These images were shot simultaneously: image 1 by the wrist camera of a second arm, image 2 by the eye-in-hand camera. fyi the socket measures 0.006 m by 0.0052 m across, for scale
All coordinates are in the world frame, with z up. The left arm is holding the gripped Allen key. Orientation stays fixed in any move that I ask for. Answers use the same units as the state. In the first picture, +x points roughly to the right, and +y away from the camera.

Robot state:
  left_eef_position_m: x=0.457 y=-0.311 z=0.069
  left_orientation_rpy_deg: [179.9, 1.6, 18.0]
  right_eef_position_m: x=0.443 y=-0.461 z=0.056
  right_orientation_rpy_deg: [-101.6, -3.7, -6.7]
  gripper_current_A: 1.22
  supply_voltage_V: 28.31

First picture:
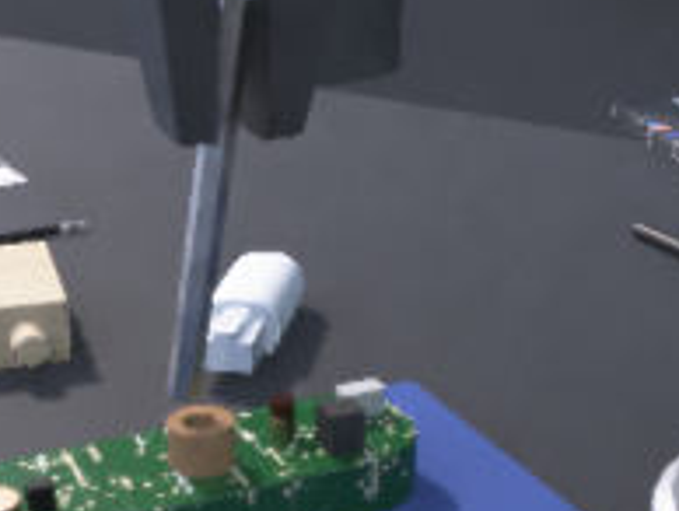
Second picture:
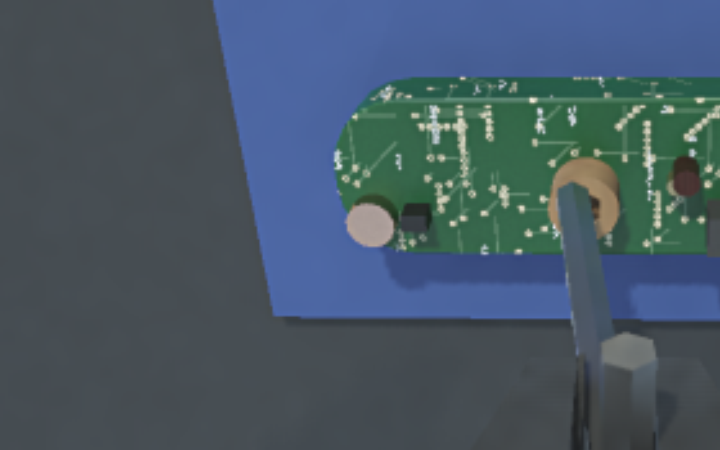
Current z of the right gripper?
0.056 m
